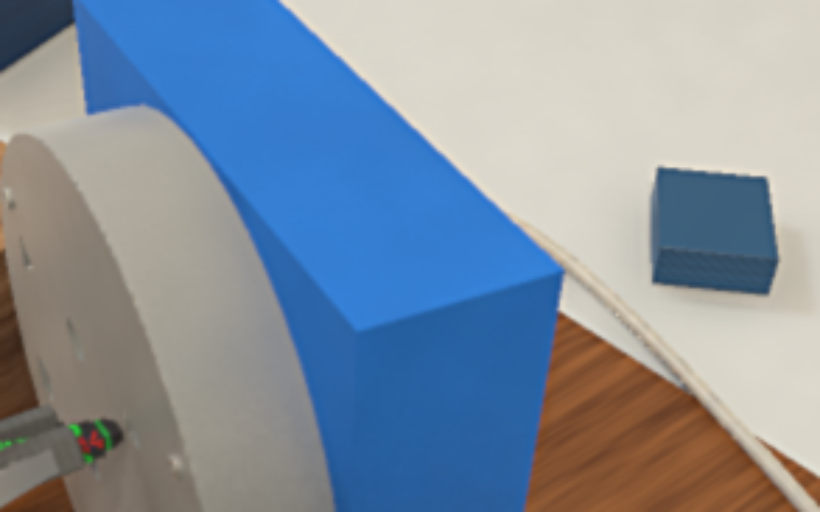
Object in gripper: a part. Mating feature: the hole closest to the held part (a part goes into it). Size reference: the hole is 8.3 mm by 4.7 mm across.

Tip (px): (120, 430)
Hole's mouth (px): (132, 433)
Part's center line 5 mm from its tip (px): (97, 437)
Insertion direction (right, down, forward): [0.89, -0.31, 0.33]
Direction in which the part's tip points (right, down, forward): [0.89, -0.31, 0.33]
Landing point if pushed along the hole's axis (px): (126, 429)
